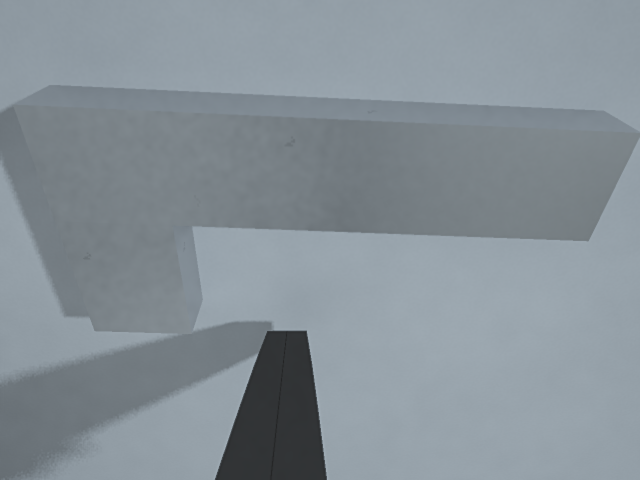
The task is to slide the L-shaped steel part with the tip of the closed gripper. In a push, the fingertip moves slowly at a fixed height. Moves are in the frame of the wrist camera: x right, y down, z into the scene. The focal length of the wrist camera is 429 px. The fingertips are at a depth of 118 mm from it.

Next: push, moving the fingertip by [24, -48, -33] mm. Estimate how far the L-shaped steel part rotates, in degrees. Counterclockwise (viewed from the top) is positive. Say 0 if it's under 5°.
19

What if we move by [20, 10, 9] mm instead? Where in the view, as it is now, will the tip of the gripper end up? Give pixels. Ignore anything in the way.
[359, 368]

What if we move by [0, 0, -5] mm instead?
[287, 345]

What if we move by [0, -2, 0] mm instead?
[288, 333]

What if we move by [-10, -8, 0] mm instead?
[250, 313]

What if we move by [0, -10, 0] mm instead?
[288, 304]
